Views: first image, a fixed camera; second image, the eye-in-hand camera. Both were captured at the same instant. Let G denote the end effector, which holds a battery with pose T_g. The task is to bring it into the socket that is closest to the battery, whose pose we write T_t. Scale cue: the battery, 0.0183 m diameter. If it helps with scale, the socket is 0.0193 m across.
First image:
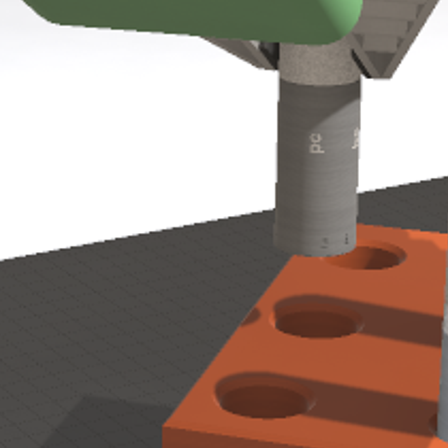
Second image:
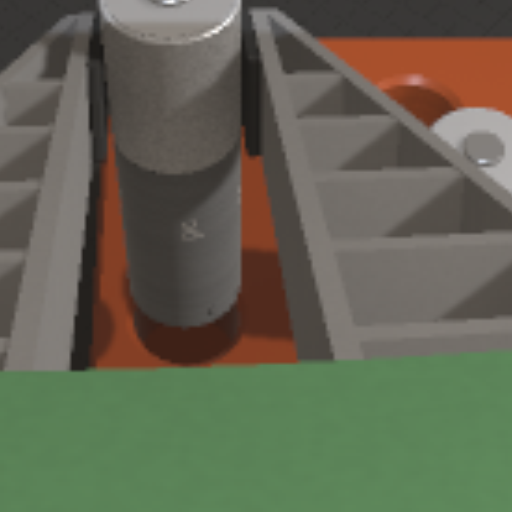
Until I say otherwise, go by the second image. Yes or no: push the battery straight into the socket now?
No. Tilt the battery's tail end 2.1 degrees towards the camera, pivoting on its leading end. Shift the battery 6 mm away from the camera. Then slide it straight in.
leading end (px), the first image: [314, 245]
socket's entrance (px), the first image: [316, 320]
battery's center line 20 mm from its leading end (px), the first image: [317, 160]
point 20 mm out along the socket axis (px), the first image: [320, 239]
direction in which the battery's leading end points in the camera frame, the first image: [0.01, 0.95, 0.32]
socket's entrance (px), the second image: [186, 314]
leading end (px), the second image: [185, 282]
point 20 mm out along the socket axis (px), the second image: [183, 254]
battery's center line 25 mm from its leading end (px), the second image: [179, 188]
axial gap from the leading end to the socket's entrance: 21 mm
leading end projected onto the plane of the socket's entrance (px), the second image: [187, 343]
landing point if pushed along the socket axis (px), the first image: [311, 329]
